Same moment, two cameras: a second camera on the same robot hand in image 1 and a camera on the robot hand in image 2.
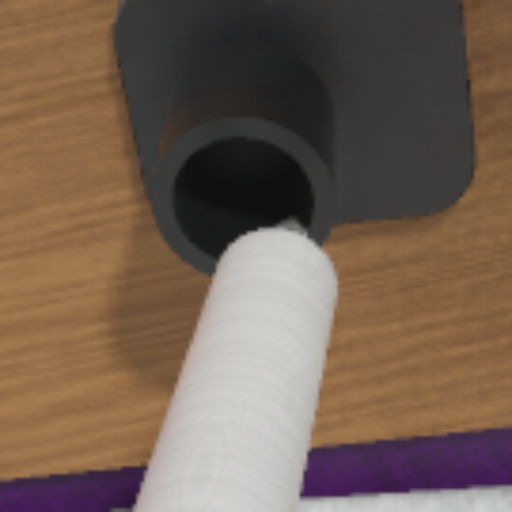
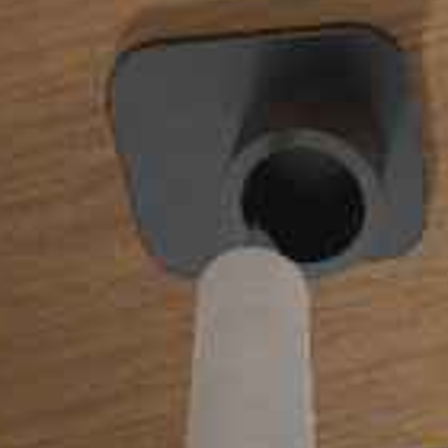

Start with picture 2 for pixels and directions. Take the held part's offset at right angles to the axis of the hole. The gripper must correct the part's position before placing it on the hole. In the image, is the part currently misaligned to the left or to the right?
To the left

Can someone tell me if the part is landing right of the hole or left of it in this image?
It's landing left of it.

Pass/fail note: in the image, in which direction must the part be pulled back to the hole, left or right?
Right

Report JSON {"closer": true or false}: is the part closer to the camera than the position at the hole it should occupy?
{"closer": false}

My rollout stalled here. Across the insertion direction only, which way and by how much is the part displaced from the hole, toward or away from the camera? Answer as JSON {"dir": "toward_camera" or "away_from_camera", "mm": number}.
{"dir": "away_from_camera", "mm": 2.2}

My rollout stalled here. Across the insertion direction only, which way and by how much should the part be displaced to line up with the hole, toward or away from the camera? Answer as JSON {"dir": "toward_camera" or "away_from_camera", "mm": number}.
{"dir": "toward_camera", "mm": 2.2}

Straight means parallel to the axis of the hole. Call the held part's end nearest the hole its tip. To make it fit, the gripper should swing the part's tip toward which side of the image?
Right

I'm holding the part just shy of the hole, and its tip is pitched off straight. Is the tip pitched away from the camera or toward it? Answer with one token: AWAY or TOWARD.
TOWARD
